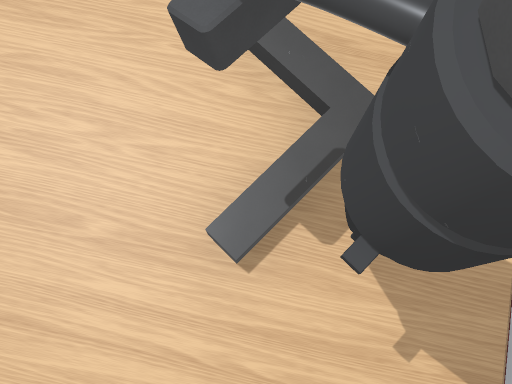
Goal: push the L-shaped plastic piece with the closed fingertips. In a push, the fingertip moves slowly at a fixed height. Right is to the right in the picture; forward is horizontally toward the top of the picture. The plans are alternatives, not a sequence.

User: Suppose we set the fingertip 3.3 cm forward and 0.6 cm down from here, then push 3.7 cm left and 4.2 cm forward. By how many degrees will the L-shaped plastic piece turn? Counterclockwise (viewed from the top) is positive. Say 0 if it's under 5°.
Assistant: 0

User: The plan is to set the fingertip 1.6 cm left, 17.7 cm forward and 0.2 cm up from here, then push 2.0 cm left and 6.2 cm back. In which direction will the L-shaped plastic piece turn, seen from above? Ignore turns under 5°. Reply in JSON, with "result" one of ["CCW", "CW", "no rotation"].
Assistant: {"result": "no rotation"}

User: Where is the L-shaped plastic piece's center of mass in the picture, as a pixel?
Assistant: (291, 114)

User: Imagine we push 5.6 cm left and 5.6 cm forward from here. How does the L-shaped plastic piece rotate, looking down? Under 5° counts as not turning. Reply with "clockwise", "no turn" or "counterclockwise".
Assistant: clockwise

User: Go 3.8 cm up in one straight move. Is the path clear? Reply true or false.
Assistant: true

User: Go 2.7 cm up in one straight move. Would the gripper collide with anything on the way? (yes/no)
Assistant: no

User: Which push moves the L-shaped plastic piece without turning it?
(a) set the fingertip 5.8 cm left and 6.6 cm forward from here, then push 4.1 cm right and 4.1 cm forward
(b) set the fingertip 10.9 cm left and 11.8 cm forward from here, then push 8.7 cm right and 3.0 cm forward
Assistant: (a)
